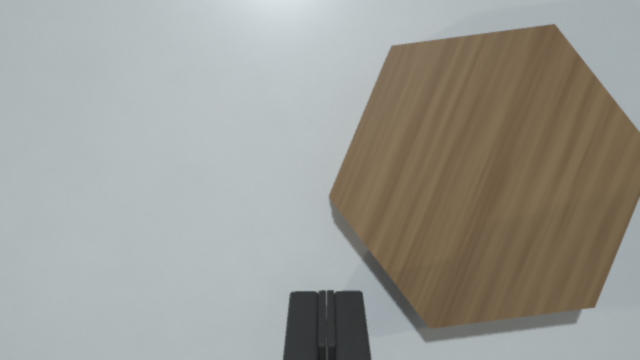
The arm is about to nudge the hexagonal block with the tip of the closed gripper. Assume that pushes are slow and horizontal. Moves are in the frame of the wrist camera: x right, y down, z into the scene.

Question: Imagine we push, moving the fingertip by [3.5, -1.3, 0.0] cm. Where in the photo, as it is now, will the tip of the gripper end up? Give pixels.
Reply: [447, 275]

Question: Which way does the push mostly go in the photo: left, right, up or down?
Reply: right

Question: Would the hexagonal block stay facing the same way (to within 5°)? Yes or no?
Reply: No
